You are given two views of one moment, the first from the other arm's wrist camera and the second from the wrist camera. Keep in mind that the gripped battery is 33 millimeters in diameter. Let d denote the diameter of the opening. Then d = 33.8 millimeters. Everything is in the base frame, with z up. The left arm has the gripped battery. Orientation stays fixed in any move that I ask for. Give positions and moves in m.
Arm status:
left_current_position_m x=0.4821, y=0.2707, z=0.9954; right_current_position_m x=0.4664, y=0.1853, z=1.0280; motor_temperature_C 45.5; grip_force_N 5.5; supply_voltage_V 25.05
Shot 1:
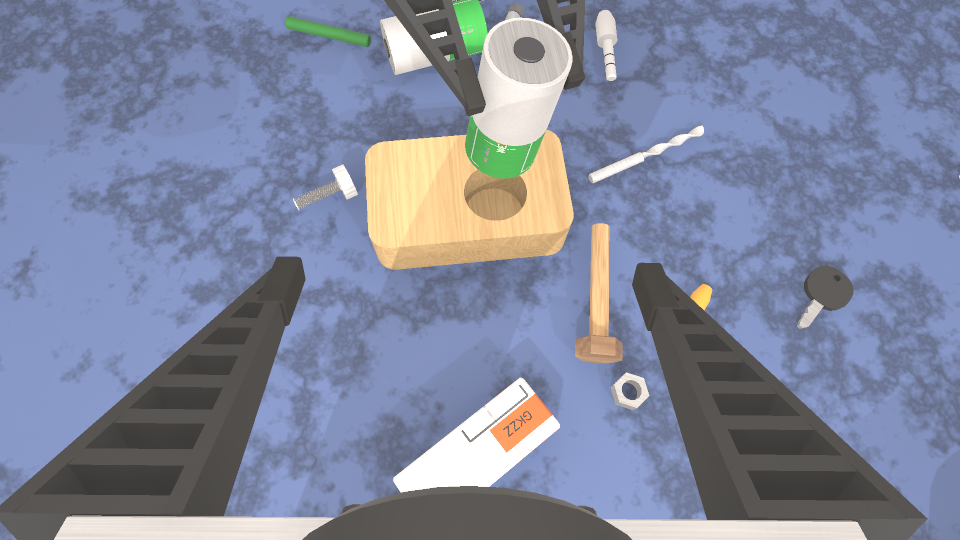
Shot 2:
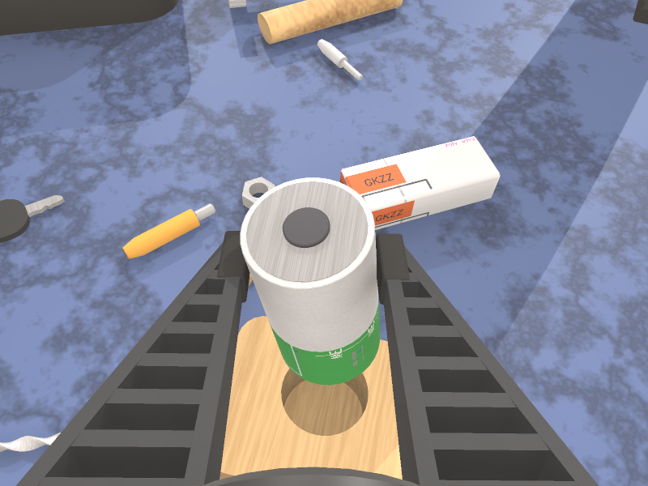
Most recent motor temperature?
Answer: 45.5 C
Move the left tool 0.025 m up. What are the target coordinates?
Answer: x=0.4821, y=0.2707, z=1.0204
